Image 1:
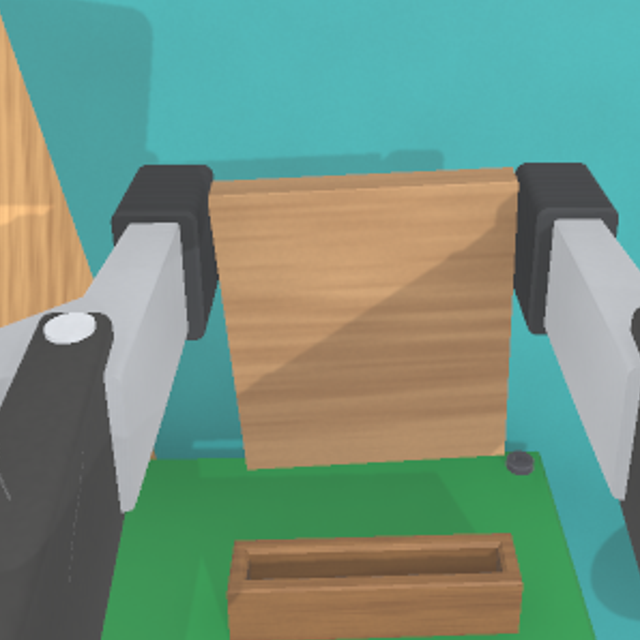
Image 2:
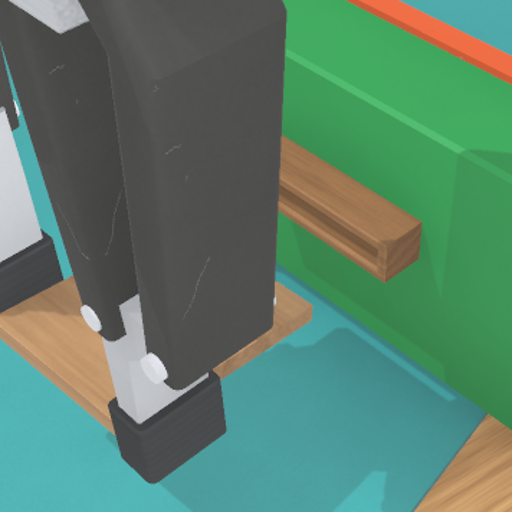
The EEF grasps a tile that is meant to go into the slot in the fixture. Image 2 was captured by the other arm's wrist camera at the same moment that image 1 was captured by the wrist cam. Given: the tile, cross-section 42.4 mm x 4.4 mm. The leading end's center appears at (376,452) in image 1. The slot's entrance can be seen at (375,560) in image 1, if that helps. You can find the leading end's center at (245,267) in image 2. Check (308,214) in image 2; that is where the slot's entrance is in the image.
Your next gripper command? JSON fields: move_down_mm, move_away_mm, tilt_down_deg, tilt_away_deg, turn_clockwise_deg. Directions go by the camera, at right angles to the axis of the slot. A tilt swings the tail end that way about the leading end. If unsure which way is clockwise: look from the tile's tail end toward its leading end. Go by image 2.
{"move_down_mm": -2.3, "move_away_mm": -2.9, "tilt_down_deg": 2, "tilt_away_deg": 7, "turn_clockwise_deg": 0}
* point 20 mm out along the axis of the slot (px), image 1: (376,468)
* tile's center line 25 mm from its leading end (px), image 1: (370,336)
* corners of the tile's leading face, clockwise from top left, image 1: (249,450), (500,435), (504,455), (247,470)
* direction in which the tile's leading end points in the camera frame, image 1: [0.03, 0.88, 0.48]
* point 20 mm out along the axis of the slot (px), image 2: (244,255)
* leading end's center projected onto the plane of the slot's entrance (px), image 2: (308,226)
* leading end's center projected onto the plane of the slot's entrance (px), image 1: (374,543)
